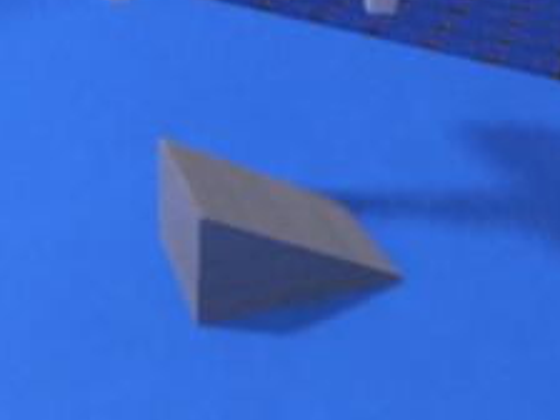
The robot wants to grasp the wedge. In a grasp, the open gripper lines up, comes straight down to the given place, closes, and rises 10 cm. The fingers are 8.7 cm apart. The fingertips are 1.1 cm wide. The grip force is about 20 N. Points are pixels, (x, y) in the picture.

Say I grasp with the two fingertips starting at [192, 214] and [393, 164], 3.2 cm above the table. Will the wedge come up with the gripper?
No.
